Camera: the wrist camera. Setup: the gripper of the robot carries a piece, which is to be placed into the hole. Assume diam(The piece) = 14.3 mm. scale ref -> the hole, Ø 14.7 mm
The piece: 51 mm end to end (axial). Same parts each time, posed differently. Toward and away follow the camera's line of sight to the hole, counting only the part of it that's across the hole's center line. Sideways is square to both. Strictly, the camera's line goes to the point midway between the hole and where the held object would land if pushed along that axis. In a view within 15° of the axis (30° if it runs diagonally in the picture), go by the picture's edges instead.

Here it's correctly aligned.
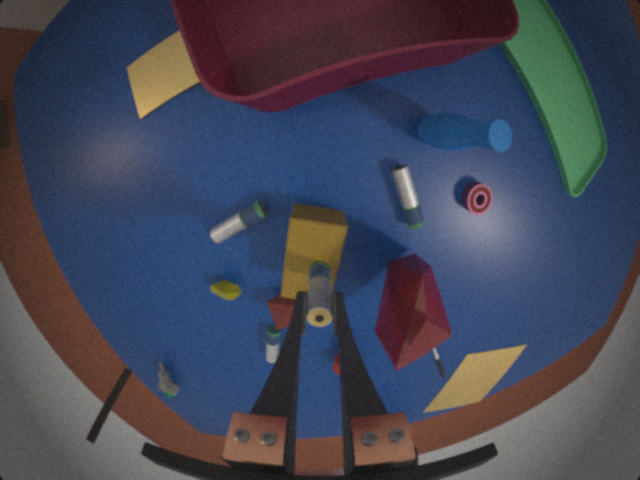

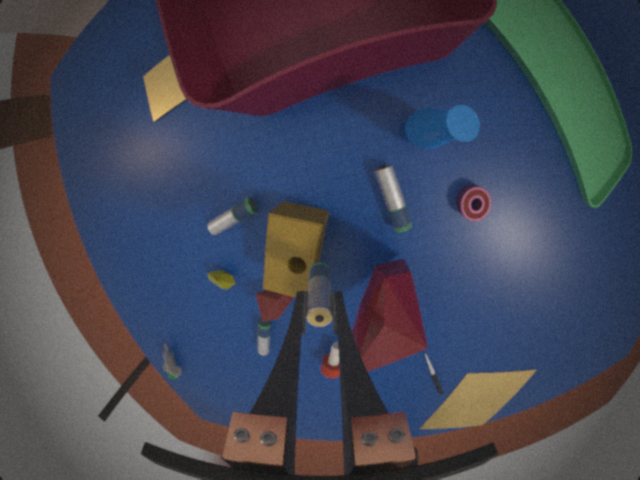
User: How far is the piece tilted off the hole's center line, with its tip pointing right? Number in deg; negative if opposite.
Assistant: -9
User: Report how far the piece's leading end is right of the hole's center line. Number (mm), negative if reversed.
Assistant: 16.5
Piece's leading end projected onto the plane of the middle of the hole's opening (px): (320, 267)

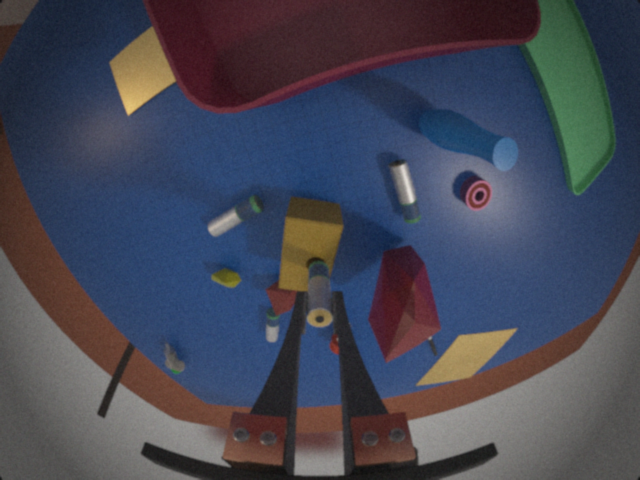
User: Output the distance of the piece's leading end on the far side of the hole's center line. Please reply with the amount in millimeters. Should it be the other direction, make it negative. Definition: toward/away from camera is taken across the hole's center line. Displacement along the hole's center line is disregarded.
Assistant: -1.3
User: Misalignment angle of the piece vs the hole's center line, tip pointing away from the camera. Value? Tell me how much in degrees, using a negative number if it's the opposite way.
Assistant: 8
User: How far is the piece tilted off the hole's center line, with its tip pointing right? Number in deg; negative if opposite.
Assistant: -1
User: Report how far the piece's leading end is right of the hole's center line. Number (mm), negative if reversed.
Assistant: 2.3
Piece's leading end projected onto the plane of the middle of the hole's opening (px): (318, 263)

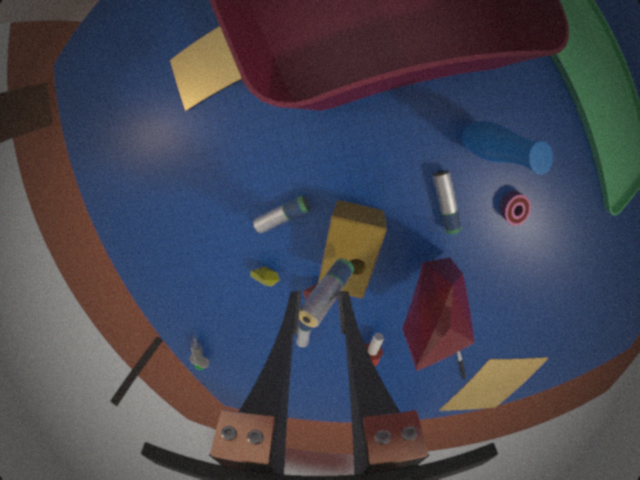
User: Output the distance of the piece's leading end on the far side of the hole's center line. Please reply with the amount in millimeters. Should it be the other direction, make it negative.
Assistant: -7.9
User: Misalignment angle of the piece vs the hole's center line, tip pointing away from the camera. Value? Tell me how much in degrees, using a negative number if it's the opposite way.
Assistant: -9
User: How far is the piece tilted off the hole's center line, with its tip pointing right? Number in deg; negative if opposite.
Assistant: 19
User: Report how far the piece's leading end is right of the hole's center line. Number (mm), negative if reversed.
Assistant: -8.5
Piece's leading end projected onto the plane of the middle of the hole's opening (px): (346, 256)

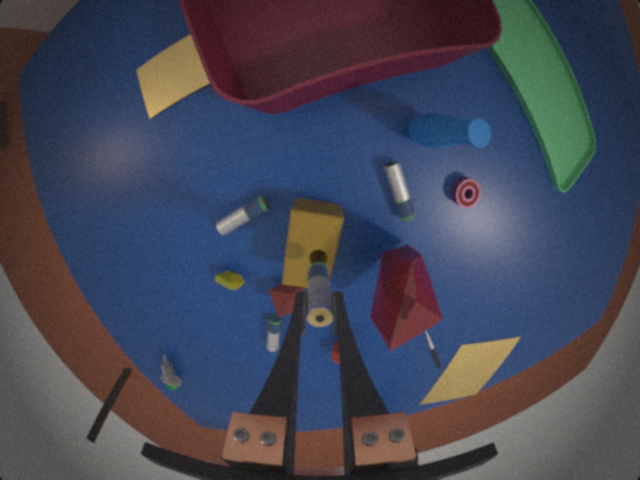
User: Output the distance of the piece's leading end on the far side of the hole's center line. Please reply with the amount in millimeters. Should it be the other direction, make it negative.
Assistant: 0.1
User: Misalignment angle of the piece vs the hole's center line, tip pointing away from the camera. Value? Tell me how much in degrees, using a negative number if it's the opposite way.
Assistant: 0
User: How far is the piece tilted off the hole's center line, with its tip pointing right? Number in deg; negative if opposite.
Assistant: -1
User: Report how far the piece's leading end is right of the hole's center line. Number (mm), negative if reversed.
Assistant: 0.0
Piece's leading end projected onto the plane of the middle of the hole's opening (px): (318, 258)

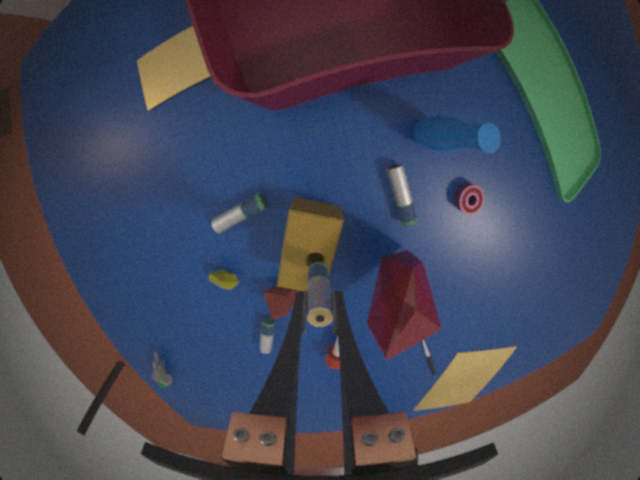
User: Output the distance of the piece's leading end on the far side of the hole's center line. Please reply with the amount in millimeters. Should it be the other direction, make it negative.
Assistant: 1.5
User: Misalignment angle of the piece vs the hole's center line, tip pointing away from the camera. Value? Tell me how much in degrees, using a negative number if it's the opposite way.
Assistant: 0
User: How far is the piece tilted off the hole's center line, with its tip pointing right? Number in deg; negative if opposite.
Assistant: -2
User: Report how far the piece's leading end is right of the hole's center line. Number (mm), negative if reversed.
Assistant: 2.1
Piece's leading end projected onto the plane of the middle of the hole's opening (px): (318, 262)

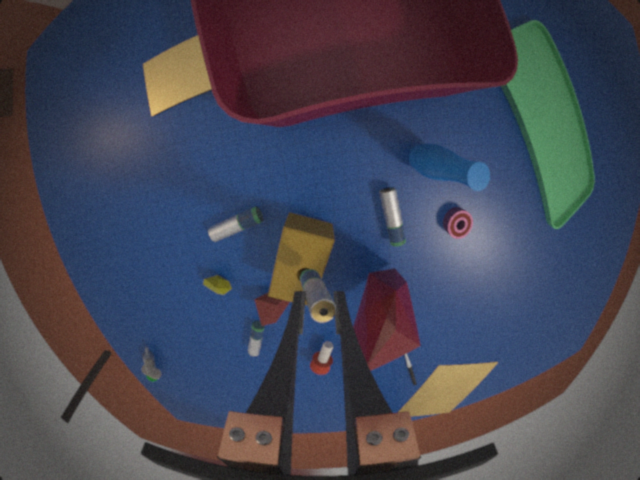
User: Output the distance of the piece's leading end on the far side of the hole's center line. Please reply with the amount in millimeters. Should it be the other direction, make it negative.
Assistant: -8.4
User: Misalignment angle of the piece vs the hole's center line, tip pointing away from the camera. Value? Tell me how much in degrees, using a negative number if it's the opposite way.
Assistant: 12
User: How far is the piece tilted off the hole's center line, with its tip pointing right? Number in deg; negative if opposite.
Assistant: -10
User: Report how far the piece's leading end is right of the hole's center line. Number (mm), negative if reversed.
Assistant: 3.3
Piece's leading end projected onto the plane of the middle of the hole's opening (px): (310, 266)

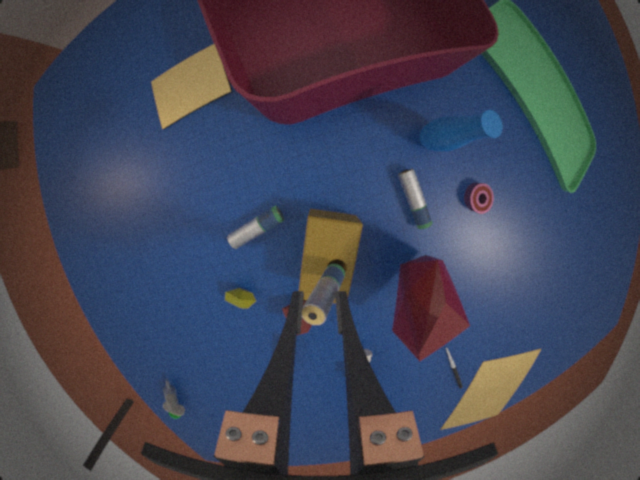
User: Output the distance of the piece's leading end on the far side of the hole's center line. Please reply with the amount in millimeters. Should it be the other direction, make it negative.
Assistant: 0.6
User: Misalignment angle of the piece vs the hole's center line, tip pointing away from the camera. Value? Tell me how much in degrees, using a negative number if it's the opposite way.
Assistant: -3
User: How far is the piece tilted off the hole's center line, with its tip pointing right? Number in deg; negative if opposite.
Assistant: 17
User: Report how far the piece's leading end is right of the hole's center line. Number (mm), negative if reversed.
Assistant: -1.5
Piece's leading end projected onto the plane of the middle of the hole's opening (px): (334, 269)
